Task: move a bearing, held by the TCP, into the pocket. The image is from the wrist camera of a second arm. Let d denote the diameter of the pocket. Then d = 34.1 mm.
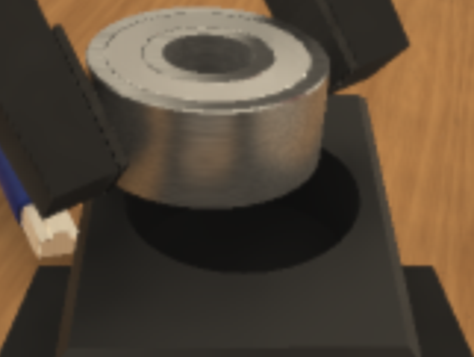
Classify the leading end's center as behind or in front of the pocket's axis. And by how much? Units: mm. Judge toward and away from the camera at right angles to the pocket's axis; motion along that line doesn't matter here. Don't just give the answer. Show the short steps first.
Leading end at (204, 144), pocket at (242, 193)
Gap along the axis ≈ 4.0 mm
Pushed straight in, it lands at (205, 166)
Its miss has a component of 27.4 px away from the viewer
Scale that way ≈ 4.1 px/mm
Offset = 27.4 / 4.1 = 6.7 mm
=> Behind, 6.7 mm

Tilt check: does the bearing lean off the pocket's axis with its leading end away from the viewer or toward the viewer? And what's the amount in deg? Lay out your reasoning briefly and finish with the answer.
Leading end at (204, 144)
10 mm back along its center line: (207, 82)
If it were straight, that would be at (203, 85)
The difference has a component of 3.2 px away from the viewer
At about 3.75 px/mm, that's 3.2 / 3.75 = 0.9 mm
Its back end leans asin(0.9 / 10) = 5° that way, so its leading end points toward the viewer
=> Toward, 5 degrees
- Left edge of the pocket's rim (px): (124, 194)
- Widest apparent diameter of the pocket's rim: 236 px
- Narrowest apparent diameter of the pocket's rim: 145 px
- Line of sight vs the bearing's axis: 60 degrees
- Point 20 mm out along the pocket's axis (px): (243, 72)
